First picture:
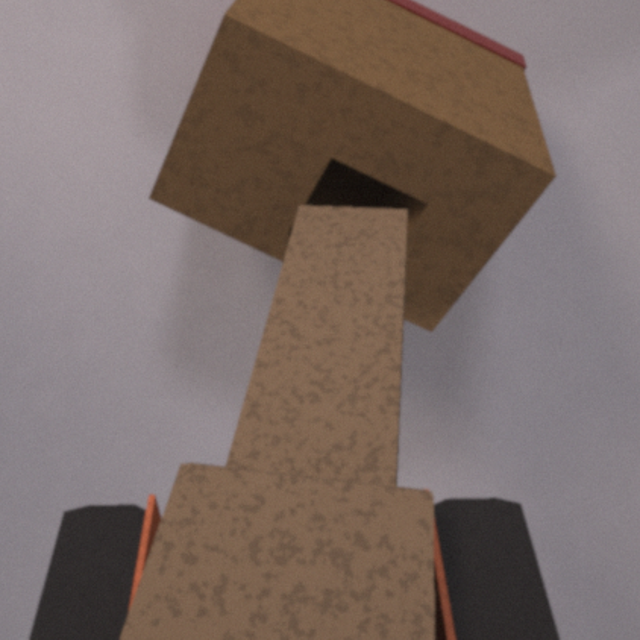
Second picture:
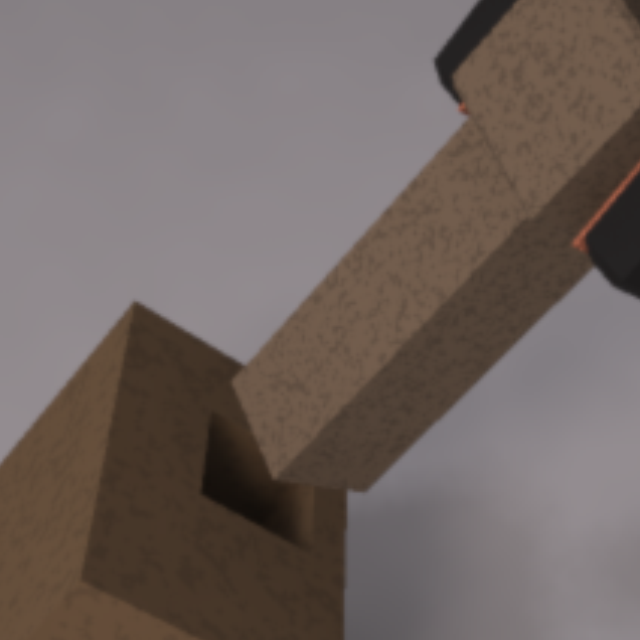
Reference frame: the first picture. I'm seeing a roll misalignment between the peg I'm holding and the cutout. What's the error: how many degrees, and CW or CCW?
27.7° CCW

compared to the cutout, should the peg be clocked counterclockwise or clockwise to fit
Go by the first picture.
clockwise

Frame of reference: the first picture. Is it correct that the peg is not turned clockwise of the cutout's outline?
Yes
